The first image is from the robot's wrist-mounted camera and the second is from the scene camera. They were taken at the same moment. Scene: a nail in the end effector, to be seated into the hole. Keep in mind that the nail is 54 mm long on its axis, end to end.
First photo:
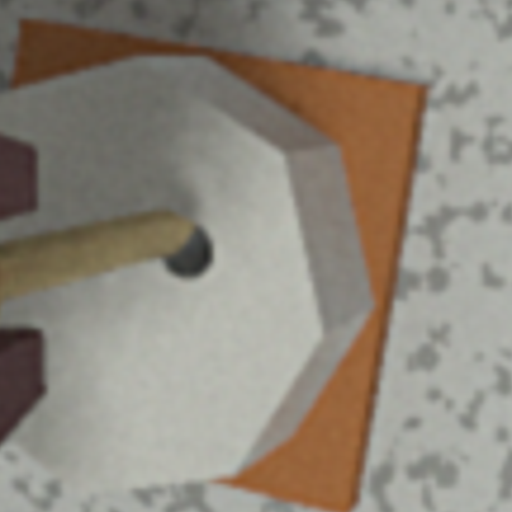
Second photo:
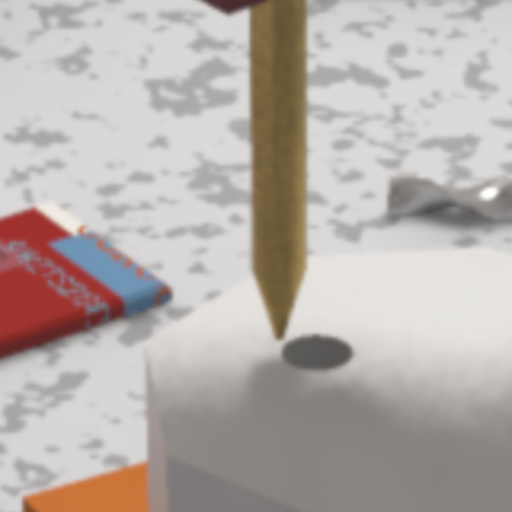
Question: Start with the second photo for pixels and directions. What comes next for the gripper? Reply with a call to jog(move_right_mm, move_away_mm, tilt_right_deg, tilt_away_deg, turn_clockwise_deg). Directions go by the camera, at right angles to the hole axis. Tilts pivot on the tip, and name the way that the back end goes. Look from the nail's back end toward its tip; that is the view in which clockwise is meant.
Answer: jog(3.7, 0.7, 0, 0, 0)

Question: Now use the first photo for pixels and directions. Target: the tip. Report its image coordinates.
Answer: [193, 224]

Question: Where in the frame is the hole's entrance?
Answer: [186, 250]

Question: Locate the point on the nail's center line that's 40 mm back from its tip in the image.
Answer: [18, 267]

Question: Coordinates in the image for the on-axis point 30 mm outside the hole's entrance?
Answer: [64, 284]

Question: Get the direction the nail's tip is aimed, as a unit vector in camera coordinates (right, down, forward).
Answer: [0.33, -0.03, 0.94]

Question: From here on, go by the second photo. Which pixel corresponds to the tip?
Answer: [279, 338]

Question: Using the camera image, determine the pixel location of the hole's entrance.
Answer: [317, 352]

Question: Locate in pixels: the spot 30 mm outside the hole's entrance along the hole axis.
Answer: [318, 83]

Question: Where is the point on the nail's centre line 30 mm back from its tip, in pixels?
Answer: [278, 67]

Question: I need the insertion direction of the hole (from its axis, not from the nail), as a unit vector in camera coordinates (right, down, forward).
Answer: [-0.07, 0.84, 0.53]

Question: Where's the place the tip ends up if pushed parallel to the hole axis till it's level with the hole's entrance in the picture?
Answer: [279, 356]

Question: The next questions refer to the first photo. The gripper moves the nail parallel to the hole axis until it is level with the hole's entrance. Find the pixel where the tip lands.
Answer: [200, 223]
